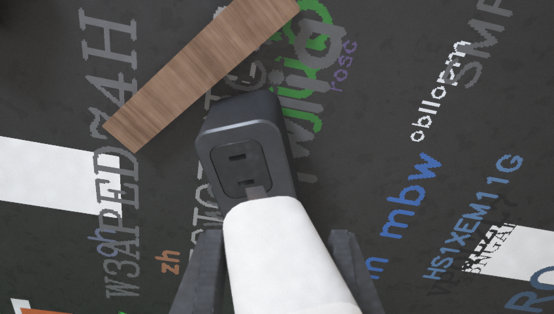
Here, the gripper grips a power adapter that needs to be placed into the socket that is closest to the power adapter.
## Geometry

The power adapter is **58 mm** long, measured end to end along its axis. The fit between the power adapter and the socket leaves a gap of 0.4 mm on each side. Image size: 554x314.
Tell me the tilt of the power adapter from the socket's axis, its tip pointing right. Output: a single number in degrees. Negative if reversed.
-14
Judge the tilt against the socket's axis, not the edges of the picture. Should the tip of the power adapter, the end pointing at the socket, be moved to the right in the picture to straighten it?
Yes
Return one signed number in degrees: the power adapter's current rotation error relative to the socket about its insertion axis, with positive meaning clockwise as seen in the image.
13
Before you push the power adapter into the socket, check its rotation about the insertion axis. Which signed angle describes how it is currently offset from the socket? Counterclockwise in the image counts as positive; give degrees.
-13°
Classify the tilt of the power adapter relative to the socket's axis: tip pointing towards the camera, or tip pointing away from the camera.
Away
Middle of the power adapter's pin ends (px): x=254, y=202
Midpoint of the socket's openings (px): x=241, y=170
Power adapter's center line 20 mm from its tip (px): x=267, y=239
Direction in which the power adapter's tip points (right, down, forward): [-0.25, -0.45, 0.86]
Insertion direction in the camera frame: [0.00, -0.51, 0.86]
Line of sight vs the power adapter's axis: 37 deg
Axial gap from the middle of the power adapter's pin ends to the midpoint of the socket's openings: 20 mm
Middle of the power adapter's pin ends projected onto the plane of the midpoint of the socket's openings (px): x=257, y=172
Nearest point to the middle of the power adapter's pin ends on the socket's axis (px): x=236, y=200
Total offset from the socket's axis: 7 mm
